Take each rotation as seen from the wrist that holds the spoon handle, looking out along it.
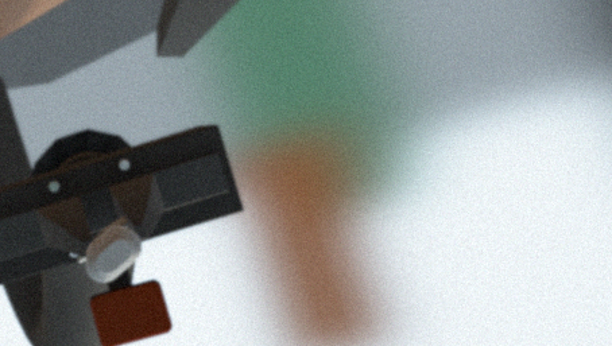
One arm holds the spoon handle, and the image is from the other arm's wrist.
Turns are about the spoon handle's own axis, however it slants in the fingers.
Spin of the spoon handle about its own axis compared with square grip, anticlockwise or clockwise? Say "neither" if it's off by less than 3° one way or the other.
clockwise

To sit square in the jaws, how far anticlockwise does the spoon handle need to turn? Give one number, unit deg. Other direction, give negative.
+23
